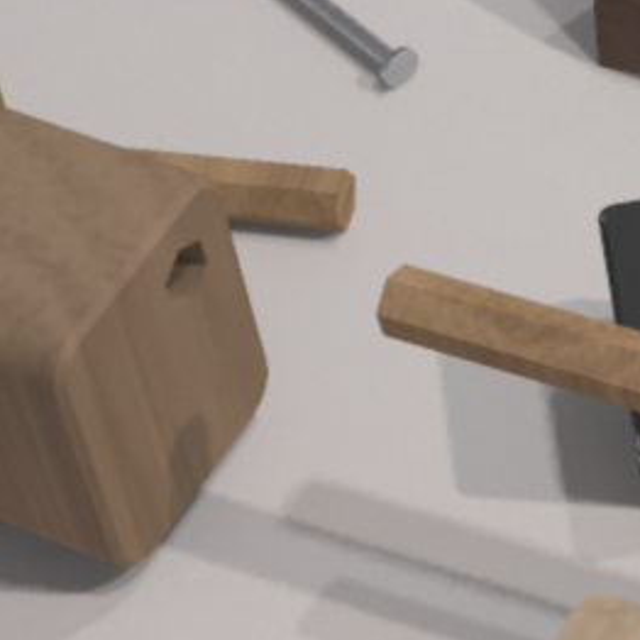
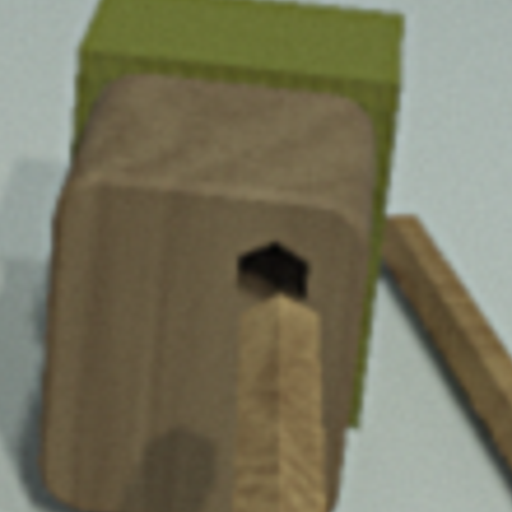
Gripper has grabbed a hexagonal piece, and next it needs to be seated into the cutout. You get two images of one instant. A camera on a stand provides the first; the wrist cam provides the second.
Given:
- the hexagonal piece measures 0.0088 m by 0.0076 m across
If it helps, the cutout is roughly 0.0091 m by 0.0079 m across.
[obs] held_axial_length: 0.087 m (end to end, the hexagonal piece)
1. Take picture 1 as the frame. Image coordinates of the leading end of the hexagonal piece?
(393, 299)
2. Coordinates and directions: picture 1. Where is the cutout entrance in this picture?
(186, 274)
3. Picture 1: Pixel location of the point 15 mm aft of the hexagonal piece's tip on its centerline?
(508, 333)
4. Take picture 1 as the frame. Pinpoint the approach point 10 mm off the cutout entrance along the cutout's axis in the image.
(256, 299)
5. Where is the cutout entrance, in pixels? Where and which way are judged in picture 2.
(272, 278)
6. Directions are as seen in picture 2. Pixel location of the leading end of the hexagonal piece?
(279, 334)
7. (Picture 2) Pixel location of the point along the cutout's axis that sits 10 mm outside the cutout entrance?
(266, 316)
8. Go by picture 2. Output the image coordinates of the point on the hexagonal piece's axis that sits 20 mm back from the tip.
(279, 429)
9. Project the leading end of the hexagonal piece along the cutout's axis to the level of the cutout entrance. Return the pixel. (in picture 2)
(294, 221)
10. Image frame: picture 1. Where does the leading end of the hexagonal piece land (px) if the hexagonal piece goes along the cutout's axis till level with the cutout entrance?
(182, 225)
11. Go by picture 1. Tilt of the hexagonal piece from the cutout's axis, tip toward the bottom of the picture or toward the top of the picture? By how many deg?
2.8° down
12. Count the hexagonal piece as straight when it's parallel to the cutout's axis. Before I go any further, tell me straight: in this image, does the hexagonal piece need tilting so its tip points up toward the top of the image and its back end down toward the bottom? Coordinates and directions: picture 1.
Yes
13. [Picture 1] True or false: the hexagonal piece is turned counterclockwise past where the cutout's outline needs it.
True
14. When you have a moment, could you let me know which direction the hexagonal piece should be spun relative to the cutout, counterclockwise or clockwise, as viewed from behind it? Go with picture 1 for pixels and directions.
Clockwise
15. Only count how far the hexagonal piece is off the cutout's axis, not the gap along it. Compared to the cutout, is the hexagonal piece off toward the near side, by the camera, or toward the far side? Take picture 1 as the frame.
Toward the near side, 5 mm.
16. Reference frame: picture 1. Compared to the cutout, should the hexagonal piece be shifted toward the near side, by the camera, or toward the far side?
Toward the far side, 5 mm.
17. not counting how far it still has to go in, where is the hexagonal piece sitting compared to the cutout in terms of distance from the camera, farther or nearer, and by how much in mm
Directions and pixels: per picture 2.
nearer, 7 mm
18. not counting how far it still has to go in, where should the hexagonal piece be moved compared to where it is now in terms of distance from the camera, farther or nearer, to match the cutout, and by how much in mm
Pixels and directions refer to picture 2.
farther, 7 mm
